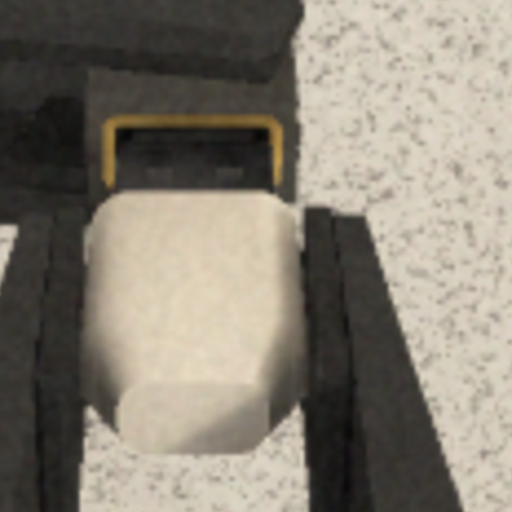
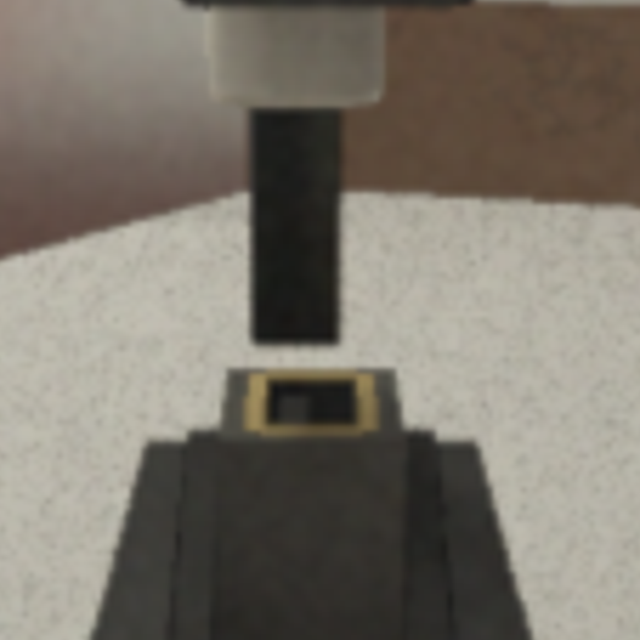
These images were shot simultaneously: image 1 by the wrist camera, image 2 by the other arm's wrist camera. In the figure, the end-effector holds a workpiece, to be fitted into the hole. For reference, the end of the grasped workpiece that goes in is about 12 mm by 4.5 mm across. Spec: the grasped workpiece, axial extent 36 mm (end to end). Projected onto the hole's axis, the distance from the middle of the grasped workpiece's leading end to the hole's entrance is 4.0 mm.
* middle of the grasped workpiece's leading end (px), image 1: [194, 166]
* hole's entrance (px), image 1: [192, 153]
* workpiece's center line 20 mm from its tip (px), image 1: [194, 294]
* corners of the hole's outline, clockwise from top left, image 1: [114, 126], [270, 125], [269, 180], [115, 181]
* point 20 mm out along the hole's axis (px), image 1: [192, 276]
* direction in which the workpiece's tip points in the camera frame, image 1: [-0.01, -0.45, 0.89]
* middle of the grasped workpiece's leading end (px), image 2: [296, 325]
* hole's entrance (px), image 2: [311, 401]
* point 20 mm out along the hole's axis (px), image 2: [311, 10]
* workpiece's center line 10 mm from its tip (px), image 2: [296, 130]
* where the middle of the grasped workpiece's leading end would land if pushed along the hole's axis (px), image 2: [296, 400]
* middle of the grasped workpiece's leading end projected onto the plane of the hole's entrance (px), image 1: [194, 144]

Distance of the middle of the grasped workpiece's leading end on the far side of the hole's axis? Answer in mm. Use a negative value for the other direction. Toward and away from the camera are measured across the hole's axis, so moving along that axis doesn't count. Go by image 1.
-1

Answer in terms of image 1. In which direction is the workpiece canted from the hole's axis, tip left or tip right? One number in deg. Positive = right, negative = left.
0

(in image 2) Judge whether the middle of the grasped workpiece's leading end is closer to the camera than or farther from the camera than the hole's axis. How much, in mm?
0 mm

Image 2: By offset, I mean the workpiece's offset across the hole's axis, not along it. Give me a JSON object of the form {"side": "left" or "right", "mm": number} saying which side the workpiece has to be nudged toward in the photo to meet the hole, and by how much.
{"side": "right", "mm": 1}

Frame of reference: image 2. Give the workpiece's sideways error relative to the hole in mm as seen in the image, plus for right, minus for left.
-1 mm
